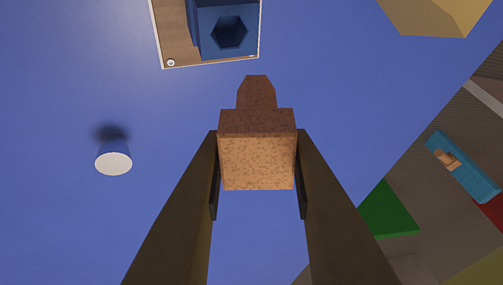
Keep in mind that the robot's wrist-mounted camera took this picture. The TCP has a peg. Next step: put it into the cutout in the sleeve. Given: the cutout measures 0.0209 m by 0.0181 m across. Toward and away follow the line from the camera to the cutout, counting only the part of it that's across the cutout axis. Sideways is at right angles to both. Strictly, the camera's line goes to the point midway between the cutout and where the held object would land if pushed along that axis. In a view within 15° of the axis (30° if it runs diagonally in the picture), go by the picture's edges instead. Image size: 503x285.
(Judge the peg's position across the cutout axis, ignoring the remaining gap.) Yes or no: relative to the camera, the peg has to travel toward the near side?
Yes
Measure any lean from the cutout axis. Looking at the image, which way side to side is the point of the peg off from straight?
Right
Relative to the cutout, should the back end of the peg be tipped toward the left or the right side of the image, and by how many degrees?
Toward the right side, 11 degrees
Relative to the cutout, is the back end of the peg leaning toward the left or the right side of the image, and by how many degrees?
Toward the left side, 11 degrees
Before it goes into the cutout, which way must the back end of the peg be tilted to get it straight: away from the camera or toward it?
The back end must be tilted 14° away from the camera.
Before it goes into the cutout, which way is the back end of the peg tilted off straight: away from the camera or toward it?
The back end is tilted 14° toward the camera.
